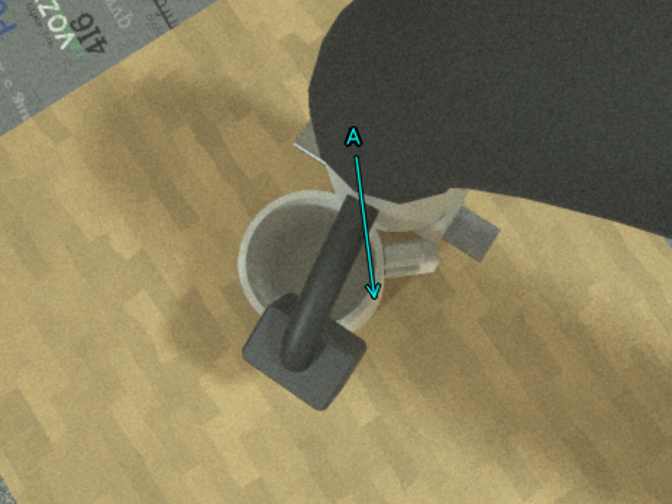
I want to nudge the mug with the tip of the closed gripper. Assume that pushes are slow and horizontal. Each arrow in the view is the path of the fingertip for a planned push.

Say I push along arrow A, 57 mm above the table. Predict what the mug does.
It slides, and turns clockwise by about 40° (seen from above).

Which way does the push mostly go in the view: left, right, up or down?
down

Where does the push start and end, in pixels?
From (356, 156) to (374, 297)
